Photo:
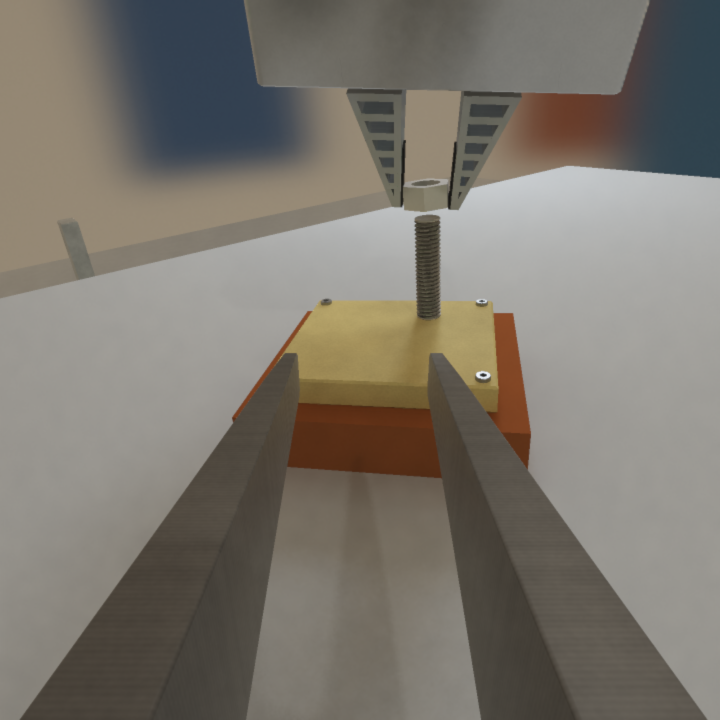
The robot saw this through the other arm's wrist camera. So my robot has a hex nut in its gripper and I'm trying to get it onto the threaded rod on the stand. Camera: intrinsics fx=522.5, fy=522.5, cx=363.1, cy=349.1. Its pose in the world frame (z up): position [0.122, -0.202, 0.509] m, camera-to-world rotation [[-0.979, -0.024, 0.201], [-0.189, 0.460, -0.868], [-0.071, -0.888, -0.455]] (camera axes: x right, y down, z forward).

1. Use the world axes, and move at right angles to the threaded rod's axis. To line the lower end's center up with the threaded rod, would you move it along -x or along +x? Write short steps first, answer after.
Move right ≈ 0.2 mm, along [-1.00, -0.09, 0.00]
Move farther from the camera ≈ -5.8 mm, along [0.09, -1.00, 0.00]
x: 0.2 × -1.0 + -5.8 × 0.09 = -0.7 mm
Final answer: -x
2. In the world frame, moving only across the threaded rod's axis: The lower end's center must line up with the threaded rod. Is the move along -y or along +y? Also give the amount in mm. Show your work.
Move right ≈ 0.2 mm, along [-1.00, -0.09, 0.00]
Move farther from the camera ≈ -5.8 mm, along [0.09, -1.00, 0.00]
y: 0.2 × -0.09 + -5.8 × -1.0 = 5.8 mm
Final answer: +y, 5.8 mm
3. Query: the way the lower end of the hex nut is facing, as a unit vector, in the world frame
[-0.03, -0.01, -1.00]
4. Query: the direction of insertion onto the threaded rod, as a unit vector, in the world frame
[0.00, 0.00, -1.00]
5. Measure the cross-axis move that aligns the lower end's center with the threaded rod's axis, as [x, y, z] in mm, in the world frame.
[-0.7, 5.7, 0.0]
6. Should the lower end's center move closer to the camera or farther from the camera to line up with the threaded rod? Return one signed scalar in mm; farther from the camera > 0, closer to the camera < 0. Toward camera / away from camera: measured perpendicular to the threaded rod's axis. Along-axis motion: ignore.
-5.8
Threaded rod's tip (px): [427, 217]
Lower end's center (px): [426, 206]
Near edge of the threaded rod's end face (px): [427, 220]
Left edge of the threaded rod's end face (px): [414, 218]
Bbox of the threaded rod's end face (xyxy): [414, 214, 440, 220]
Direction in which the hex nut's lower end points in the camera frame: [0.10, 0.88, 0.46]
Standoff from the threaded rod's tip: 3.6 mm
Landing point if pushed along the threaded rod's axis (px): [426, 214]
